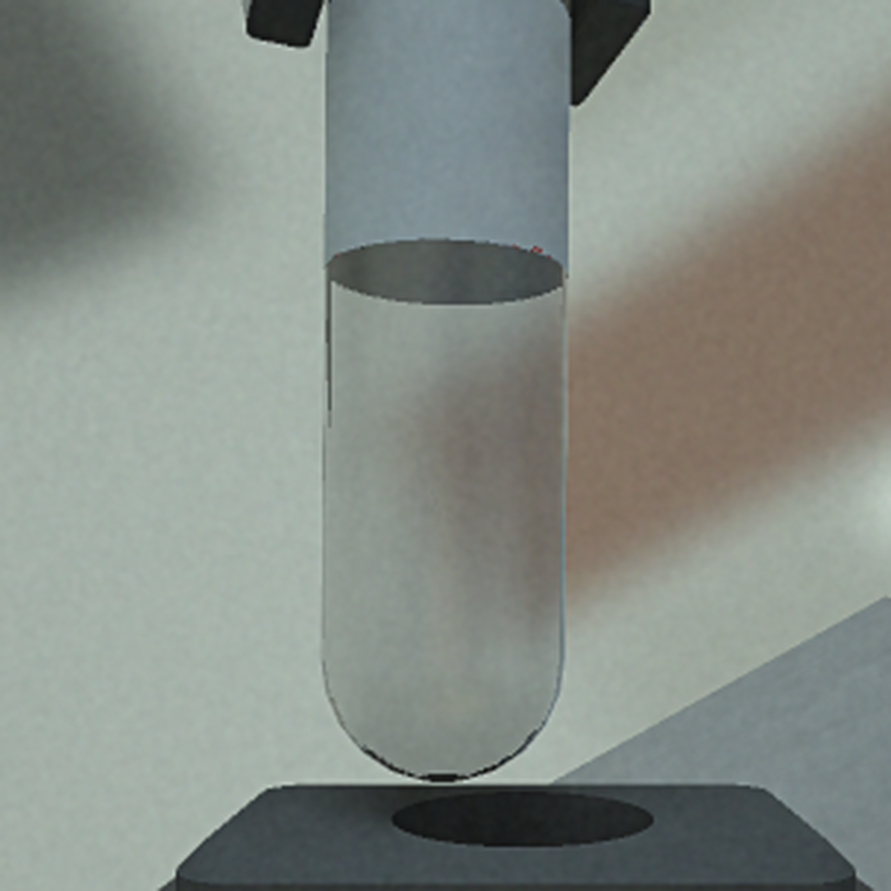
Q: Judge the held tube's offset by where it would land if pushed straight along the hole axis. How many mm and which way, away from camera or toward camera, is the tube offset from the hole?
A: 3.9 mm away from the camera.
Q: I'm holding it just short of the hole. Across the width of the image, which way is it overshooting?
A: To the left.
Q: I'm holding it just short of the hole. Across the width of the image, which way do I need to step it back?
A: To the right.
